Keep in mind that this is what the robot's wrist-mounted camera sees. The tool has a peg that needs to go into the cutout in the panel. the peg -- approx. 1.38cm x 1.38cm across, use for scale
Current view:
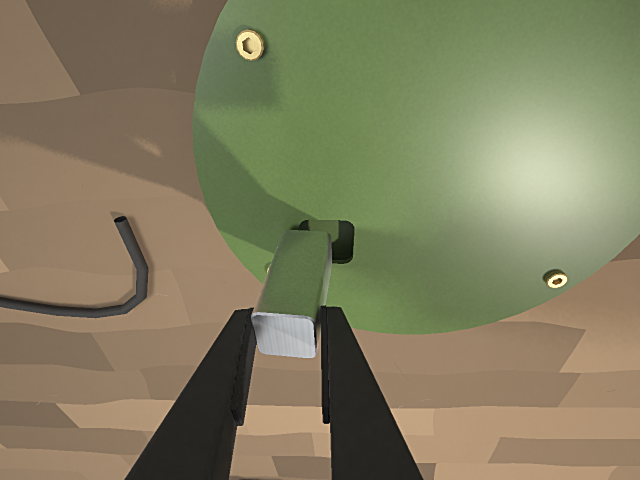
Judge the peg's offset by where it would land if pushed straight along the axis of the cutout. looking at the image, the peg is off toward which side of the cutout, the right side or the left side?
the left side
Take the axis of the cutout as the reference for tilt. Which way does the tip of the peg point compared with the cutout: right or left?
Right
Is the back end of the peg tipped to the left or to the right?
left
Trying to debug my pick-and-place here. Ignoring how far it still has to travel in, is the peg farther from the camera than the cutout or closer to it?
Farther
